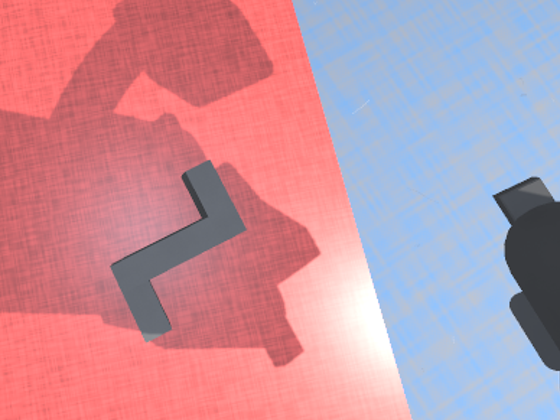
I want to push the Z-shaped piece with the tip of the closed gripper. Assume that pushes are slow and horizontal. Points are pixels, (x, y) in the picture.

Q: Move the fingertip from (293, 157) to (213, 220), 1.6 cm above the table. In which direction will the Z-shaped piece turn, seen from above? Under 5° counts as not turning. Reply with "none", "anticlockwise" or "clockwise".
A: none
